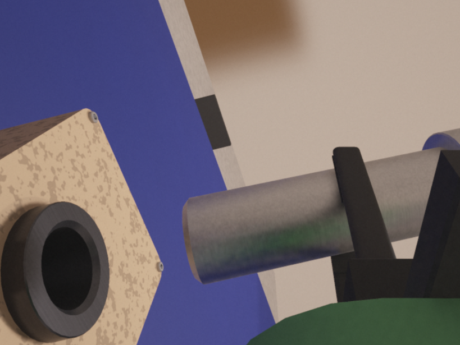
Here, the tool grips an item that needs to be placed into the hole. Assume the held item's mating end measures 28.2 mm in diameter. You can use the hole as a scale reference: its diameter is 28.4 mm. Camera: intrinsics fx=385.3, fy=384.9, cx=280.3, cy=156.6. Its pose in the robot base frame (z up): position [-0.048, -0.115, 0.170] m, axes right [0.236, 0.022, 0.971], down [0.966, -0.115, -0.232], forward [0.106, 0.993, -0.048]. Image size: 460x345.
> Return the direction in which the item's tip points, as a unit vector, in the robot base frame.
[-0.05, -0.14, -0.99]

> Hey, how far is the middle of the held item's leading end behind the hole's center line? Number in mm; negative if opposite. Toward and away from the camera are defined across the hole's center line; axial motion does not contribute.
-6.4

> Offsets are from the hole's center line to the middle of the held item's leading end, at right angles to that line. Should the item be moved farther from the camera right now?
Yes

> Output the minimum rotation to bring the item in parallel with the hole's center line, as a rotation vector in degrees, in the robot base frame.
[8, -3, 0]

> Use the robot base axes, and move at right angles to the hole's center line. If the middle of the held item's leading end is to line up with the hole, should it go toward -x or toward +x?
+x

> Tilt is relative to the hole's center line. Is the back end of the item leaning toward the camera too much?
No

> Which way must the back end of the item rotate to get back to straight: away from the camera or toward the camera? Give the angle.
Toward the camera, 8.5°

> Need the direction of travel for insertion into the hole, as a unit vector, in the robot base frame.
[0.00, 0.00, -1.00]

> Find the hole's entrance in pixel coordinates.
[74, 266]

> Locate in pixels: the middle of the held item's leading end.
[191, 241]

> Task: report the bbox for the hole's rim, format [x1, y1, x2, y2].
[45, 225, 97, 308]

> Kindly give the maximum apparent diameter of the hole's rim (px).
83 px

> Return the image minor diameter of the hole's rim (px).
51 px

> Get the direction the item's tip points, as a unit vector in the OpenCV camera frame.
[-0.98, 0.19, -0.10]

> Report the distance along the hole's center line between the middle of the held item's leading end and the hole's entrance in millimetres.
44.3 mm

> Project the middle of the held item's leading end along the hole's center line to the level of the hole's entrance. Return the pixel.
[62, 271]

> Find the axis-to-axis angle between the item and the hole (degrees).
8.5°
